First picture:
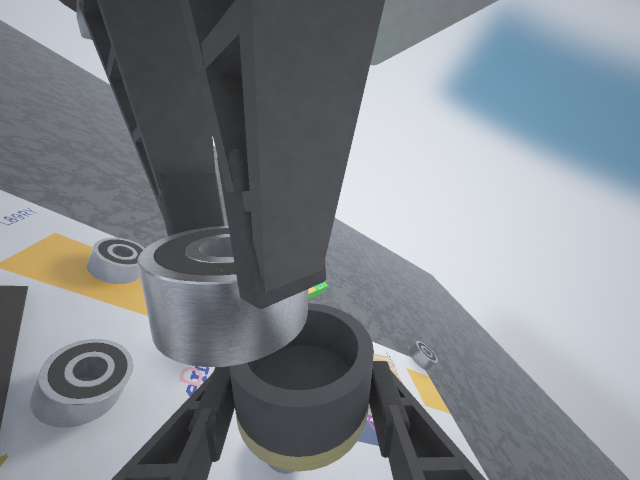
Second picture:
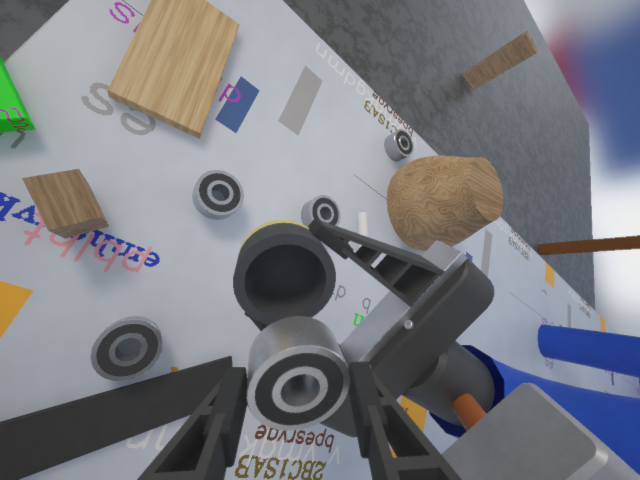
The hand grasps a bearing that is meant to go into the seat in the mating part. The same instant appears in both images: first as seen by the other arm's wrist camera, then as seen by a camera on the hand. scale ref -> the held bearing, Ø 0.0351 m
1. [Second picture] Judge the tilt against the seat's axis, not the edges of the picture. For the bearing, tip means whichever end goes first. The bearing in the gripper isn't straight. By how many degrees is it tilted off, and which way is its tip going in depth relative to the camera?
2°, tip away from the camera
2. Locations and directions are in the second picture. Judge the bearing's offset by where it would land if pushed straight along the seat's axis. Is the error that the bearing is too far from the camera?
Yes
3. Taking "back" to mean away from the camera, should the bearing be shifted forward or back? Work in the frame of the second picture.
forward
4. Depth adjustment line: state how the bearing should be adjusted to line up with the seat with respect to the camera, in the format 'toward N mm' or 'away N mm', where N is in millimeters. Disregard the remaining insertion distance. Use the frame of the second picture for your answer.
toward 21 mm
